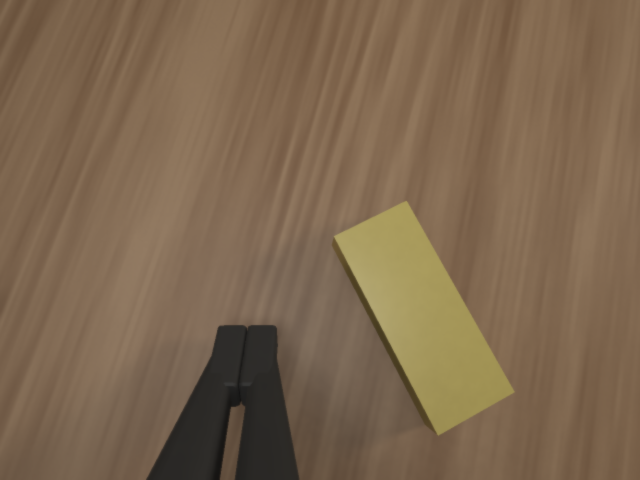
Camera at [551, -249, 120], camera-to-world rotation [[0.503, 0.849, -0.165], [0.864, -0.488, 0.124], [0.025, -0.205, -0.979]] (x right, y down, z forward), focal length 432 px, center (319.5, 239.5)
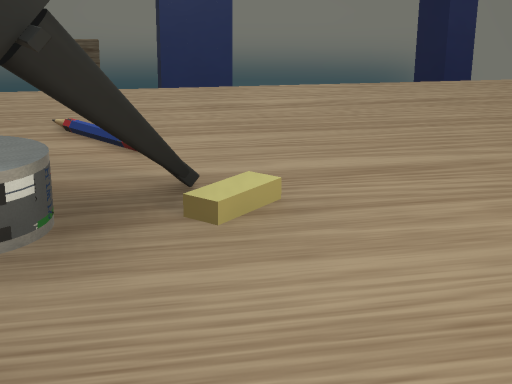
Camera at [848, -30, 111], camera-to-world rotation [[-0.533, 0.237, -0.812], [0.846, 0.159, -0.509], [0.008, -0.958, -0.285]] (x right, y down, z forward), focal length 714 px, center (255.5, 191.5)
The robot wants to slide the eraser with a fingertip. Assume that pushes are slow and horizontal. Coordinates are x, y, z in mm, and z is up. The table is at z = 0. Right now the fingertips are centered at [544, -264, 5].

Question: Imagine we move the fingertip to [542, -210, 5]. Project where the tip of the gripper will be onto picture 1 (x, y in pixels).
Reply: [419, 228]

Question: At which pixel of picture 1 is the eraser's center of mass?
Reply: [415, 312]

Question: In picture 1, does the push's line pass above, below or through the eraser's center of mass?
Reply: Above it

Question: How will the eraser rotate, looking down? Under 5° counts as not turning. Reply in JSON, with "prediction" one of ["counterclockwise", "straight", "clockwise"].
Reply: {"prediction": "clockwise"}

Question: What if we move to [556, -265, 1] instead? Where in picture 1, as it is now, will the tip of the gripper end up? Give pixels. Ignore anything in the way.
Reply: [268, 377]

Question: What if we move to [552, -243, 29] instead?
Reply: [339, 321]
